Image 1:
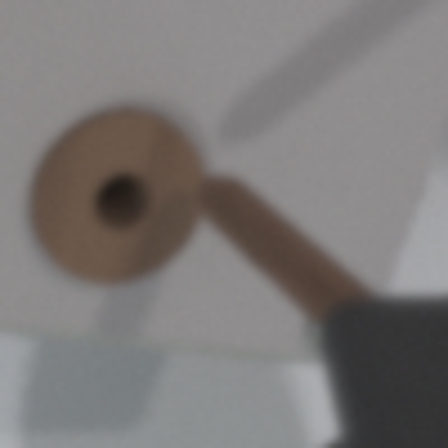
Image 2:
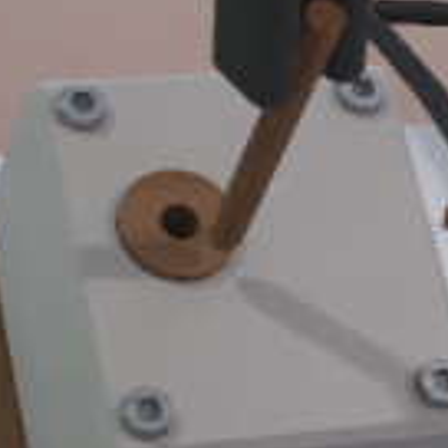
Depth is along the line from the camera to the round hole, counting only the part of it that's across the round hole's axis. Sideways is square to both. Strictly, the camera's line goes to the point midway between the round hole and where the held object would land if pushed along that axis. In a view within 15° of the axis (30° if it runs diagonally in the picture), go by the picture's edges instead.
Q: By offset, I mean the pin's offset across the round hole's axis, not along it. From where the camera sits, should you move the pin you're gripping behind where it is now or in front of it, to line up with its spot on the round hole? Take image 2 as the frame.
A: Behind

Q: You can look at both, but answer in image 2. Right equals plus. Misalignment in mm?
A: 5.7 mm

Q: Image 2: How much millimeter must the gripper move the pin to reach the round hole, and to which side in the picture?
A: 5.7 mm to the left

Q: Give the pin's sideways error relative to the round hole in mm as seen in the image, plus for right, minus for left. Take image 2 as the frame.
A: +5.7 mm
